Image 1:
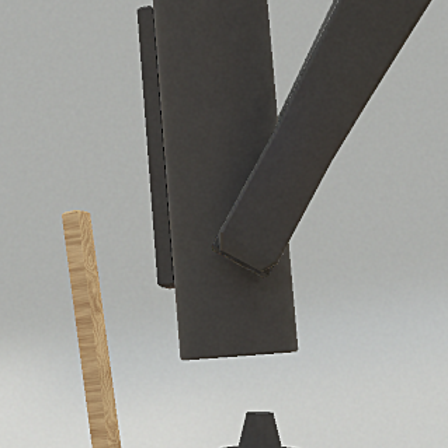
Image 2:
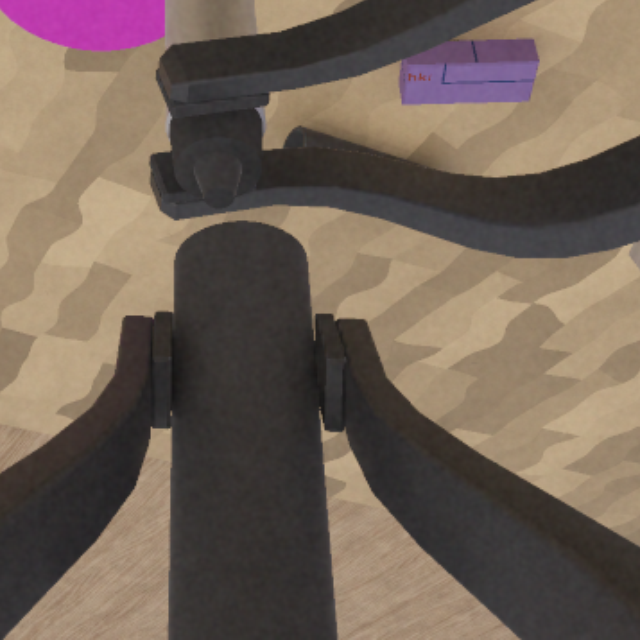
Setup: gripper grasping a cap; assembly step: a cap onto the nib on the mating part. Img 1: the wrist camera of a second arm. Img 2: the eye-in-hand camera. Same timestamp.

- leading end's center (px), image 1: (239, 356)
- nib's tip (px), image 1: (259, 412)
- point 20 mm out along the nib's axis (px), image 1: (259, 281)
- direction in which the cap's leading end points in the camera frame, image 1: [0.08, 0.99, -0.09]
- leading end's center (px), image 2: (240, 261)
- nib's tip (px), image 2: (219, 198)
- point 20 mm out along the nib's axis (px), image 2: (225, 312)
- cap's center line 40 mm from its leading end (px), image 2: (249, 552)
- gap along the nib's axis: 8.6 mm
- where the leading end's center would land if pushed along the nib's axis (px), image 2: (237, 215)
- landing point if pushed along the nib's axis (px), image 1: (239, 413)

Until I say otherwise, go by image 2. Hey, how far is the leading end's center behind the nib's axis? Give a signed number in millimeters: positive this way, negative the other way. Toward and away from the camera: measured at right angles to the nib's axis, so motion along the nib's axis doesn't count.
3.6

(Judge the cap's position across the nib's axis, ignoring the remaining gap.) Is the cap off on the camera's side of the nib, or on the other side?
the other side

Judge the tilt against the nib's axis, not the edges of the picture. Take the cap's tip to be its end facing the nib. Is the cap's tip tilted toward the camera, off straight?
Yes.

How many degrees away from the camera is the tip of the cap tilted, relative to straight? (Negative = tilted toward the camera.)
-4°

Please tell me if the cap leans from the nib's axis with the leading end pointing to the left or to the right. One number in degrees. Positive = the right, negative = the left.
2

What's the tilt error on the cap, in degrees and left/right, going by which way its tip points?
2° right

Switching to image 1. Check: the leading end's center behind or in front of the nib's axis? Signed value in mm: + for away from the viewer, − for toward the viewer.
-2.9

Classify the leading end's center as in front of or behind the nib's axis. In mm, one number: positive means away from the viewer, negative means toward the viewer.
-2.9
